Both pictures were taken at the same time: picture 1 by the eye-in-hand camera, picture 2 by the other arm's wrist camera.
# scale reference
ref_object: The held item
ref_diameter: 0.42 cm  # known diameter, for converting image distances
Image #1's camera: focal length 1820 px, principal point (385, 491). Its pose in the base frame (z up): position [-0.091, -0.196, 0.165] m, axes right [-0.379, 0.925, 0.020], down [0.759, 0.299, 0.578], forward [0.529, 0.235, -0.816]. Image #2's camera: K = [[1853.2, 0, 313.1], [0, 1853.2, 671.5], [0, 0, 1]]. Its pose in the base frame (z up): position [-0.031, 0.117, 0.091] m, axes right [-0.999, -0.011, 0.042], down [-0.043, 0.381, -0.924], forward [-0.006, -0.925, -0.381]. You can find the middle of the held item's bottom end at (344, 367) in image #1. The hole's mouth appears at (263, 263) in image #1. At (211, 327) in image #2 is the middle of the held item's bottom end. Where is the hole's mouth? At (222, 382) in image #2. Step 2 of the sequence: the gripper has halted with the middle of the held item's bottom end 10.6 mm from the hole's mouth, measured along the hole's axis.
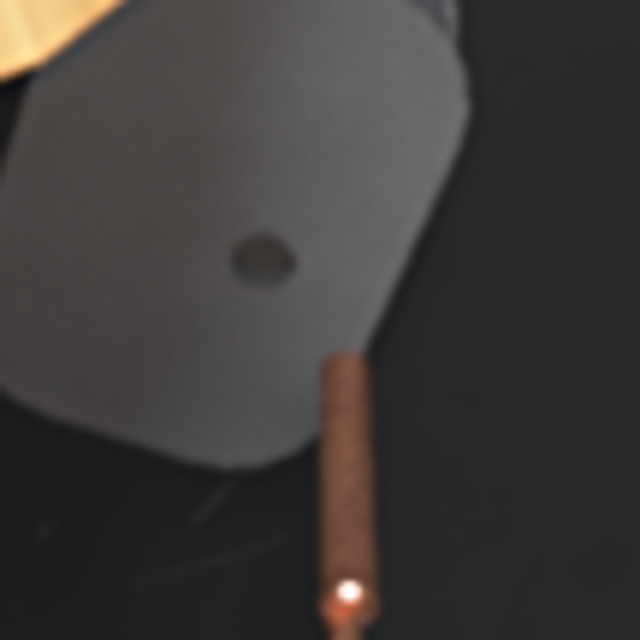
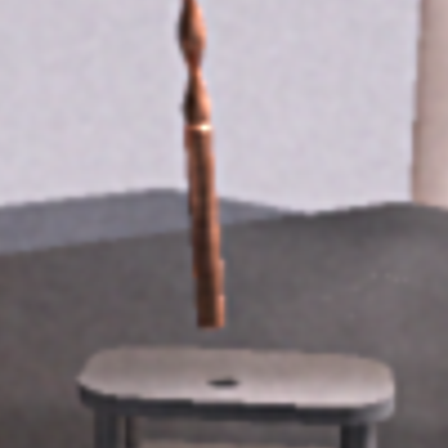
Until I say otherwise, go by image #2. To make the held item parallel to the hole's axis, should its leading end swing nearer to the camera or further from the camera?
nearer

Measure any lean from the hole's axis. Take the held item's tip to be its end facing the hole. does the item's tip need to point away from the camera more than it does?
no

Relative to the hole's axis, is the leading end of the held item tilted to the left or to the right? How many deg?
right, 5°

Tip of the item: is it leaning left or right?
Right.

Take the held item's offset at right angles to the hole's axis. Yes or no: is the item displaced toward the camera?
Yes

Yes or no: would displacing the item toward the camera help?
No
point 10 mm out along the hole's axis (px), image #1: (259, 319)
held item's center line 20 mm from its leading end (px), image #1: (347, 521)
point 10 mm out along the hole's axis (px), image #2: (223, 320)
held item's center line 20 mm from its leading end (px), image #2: (202, 194)
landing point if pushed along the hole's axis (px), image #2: (209, 395)
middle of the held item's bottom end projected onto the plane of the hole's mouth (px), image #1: (344, 307)
